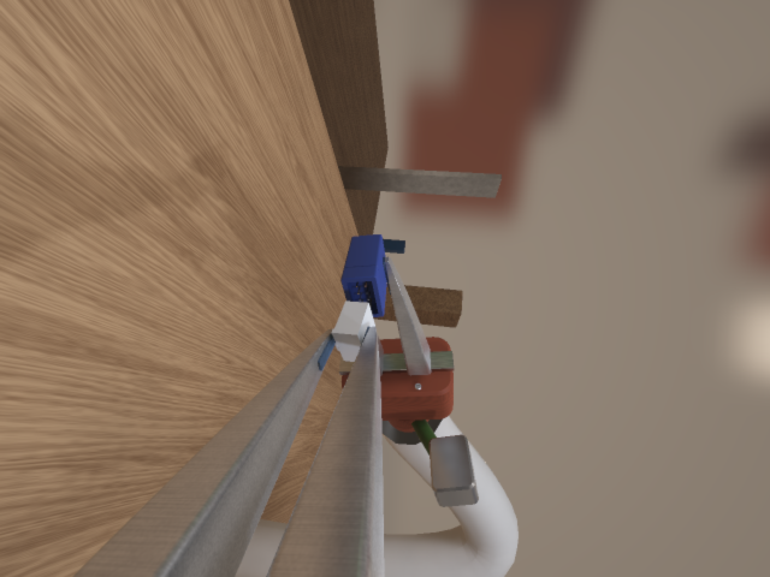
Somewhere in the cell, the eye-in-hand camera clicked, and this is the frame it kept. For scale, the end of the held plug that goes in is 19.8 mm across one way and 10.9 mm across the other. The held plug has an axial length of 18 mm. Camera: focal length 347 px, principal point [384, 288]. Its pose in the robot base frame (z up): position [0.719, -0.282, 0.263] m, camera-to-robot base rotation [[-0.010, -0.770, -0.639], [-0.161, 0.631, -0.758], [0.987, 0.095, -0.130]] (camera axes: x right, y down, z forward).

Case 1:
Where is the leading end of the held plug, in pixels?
[361, 315]
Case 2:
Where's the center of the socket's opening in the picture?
[363, 298]
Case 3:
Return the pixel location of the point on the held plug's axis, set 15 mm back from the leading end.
[352, 342]
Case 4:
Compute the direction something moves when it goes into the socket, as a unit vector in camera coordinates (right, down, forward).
[0.06, -0.64, 0.77]
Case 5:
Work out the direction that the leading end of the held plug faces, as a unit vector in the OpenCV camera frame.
[0.22, -0.72, 0.65]
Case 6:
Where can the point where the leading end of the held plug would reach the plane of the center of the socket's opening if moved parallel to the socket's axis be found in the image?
[363, 304]
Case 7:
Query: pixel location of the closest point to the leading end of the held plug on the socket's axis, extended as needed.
[361, 310]
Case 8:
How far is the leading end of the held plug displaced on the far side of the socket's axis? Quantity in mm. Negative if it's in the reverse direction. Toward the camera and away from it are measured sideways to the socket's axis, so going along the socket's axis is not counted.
3
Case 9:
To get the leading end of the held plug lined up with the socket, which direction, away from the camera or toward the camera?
toward
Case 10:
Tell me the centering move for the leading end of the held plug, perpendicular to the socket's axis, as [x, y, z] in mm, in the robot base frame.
[3.3, 0.0, -0.1]
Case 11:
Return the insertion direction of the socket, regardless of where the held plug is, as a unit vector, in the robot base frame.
[0.00, -0.99, -0.10]
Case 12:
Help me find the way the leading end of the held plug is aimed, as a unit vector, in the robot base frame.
[0.13, -0.99, 0.07]
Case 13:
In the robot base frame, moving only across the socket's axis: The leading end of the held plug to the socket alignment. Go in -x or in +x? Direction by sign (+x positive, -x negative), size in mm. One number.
3
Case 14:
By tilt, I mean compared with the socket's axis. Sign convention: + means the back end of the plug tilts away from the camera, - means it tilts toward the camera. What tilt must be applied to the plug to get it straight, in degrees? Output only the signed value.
-9
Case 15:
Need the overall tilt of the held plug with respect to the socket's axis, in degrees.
12 deg
